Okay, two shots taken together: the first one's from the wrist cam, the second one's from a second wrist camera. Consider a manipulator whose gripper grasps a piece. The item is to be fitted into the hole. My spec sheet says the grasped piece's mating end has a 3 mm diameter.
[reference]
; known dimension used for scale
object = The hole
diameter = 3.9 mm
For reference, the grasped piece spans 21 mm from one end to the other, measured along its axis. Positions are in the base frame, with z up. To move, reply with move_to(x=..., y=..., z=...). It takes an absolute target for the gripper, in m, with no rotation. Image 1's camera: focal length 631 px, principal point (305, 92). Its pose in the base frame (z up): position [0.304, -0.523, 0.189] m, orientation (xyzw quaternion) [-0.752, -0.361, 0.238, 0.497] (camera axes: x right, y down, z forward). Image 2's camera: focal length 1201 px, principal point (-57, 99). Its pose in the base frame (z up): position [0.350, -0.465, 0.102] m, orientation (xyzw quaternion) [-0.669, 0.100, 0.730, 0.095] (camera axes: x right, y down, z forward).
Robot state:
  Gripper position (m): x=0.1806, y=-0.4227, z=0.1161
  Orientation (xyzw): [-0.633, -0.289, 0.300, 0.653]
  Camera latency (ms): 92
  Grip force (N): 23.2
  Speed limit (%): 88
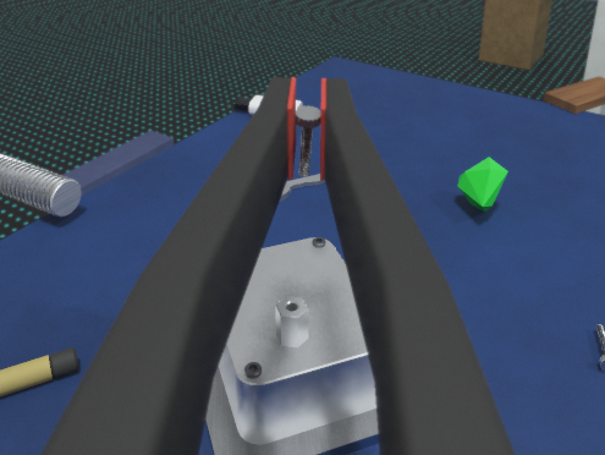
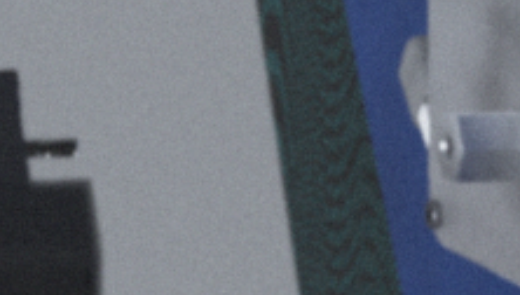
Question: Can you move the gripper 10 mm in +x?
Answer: move_to(x=0.1906, y=-0.4227, z=0.1161)
